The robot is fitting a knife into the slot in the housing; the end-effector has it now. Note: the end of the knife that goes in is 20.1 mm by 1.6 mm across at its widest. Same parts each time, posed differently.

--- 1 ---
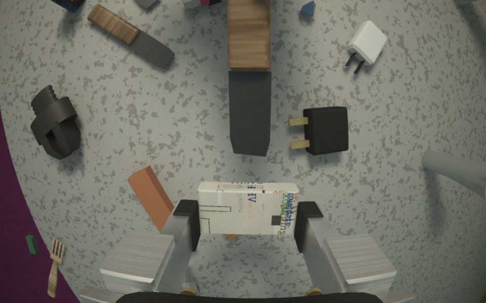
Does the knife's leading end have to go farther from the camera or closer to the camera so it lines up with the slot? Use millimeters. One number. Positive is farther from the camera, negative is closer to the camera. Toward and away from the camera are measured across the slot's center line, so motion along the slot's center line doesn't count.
-1

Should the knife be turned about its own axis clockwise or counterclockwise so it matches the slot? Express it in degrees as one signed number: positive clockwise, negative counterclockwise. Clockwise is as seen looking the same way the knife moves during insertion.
-15.8

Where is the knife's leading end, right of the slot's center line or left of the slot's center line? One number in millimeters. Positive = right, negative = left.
4

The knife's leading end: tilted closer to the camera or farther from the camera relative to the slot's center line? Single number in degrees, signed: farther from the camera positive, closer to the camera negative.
7.4
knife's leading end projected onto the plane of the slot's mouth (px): (248, 186)

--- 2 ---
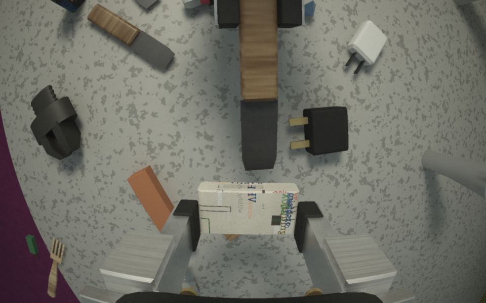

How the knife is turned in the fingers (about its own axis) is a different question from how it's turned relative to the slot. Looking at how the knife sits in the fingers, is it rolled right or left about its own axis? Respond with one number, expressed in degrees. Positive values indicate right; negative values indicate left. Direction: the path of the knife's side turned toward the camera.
0.0

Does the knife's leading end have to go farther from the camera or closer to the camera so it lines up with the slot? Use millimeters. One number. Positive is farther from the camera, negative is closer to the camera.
-19

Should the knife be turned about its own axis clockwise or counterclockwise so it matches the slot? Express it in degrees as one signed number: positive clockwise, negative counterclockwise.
5.4

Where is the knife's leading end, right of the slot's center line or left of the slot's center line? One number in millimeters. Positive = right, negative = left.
10

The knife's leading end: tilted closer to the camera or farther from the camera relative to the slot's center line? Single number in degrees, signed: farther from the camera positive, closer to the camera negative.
8.9
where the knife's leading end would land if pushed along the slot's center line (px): (259, 174)

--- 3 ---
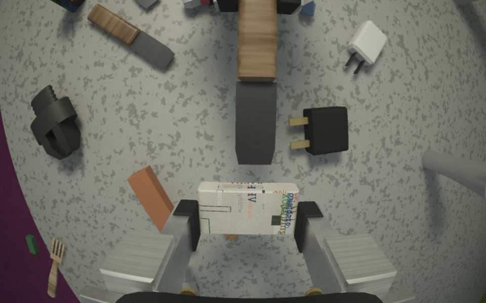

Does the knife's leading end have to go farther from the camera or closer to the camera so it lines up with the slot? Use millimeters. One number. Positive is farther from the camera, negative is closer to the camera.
0

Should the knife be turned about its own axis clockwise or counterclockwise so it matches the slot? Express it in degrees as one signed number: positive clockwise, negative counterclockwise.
1.8

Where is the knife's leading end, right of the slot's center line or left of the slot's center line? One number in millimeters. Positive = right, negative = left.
7

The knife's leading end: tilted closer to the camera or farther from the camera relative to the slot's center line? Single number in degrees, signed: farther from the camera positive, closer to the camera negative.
-3.3
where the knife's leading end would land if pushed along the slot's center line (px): (253, 186)
